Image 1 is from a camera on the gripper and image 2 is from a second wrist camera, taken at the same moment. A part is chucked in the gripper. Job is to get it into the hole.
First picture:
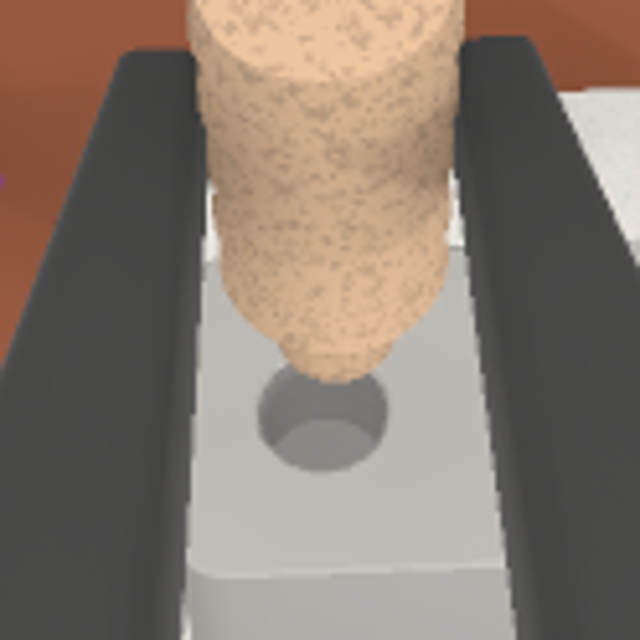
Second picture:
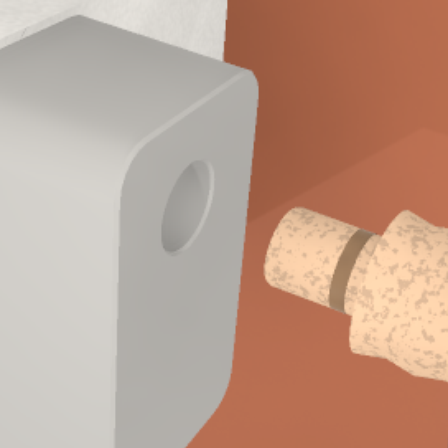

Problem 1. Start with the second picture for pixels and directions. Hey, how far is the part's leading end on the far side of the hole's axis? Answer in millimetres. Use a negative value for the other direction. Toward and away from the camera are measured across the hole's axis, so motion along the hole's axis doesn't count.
2
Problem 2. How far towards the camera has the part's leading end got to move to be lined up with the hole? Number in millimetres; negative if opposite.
2
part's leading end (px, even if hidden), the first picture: (336, 330)
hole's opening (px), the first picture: (322, 409)
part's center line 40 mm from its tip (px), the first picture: (326, 18)
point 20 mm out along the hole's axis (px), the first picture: (315, 282)
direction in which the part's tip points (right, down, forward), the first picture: [0.01, 0.64, 0.77]
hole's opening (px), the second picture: (188, 207)
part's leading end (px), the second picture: (284, 245)
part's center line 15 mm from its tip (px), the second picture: (405, 290)
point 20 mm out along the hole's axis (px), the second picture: (353, 263)
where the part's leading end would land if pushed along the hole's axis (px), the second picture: (192, 214)
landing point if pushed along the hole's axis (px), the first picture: (338, 398)
